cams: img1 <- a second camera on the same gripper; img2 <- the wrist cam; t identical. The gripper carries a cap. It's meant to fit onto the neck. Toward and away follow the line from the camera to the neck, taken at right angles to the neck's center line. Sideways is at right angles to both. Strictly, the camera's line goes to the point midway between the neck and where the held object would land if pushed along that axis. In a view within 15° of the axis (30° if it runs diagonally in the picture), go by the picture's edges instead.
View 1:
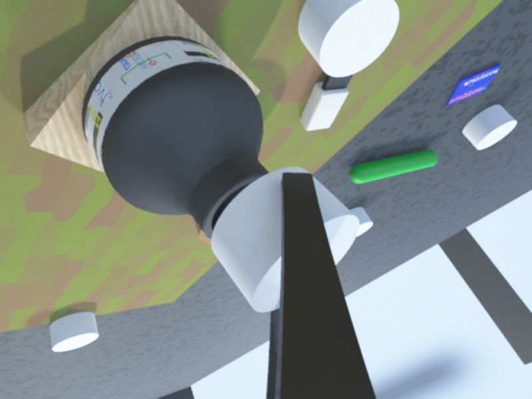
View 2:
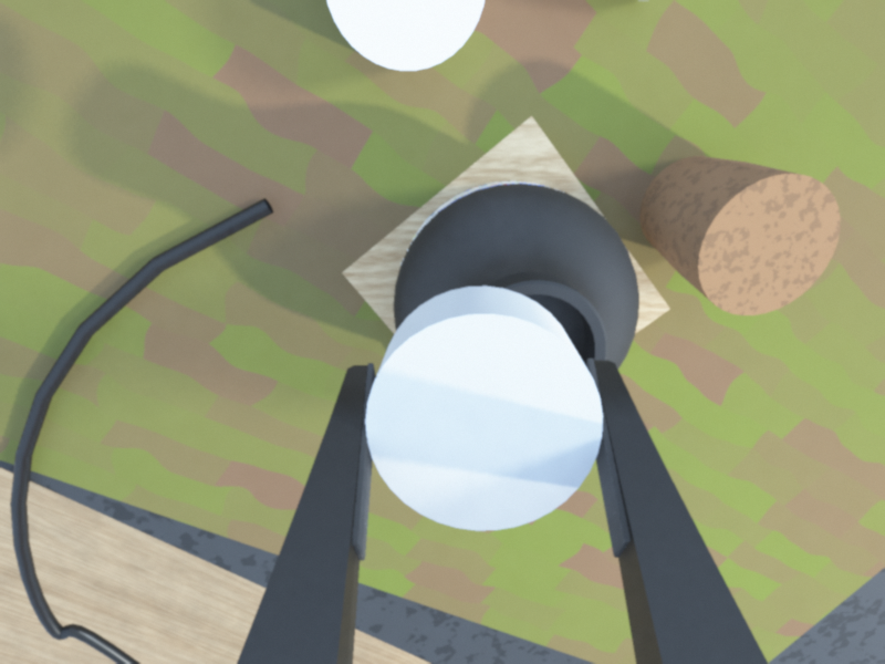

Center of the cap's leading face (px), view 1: [264, 216]
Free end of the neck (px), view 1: [243, 210]
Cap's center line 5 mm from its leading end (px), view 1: [275, 228]
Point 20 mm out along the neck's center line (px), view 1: [280, 254]
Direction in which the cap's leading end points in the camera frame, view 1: [-0.58, -0.64, 0.51]
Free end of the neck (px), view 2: [534, 353]
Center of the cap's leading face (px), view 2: [479, 381]
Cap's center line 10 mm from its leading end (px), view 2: [481, 403]
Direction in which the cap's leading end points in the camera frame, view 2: [0.04, -0.28, 0.96]
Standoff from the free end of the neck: 12.4 mm
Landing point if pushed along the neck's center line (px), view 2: [476, 359]
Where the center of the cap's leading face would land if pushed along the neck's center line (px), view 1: [240, 188]
